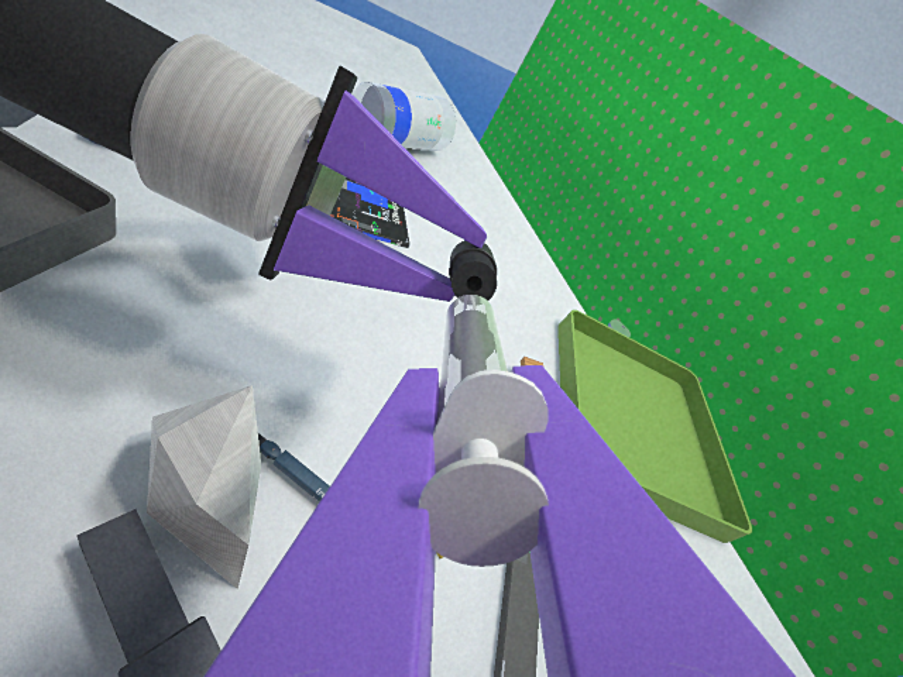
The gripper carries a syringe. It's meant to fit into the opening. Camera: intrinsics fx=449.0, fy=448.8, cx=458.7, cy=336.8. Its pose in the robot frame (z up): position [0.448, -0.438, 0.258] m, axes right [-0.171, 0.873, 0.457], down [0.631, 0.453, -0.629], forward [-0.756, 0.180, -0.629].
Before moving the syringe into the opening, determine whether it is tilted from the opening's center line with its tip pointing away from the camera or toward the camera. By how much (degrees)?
0°
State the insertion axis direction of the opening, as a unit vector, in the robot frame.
[-0.94, 0.00, -0.35]
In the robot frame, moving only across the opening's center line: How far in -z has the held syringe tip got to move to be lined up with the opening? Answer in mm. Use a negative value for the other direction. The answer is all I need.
-4
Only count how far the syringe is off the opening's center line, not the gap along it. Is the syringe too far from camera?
Yes
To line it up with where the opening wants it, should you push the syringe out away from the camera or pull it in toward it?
Pull in
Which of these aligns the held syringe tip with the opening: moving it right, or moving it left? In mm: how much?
right, 2 mm
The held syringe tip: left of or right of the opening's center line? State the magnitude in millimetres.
left, 2 mm
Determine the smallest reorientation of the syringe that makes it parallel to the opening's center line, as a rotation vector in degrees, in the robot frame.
[0, 0, 0]
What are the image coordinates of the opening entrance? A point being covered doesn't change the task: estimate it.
(474, 283)
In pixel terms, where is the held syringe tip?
(469, 299)
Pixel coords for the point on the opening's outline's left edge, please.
(466, 284)
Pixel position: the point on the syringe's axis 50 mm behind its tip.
(473, 356)
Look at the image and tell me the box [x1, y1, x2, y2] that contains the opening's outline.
[466, 275, 482, 291]
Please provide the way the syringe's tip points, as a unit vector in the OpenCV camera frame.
[0.00, -0.37, 0.93]
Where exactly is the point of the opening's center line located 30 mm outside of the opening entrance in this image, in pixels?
(477, 308)
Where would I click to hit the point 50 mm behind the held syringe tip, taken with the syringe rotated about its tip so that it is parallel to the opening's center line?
(473, 356)
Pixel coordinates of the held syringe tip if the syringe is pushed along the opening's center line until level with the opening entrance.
(468, 291)
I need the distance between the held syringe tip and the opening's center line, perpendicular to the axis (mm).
4 mm
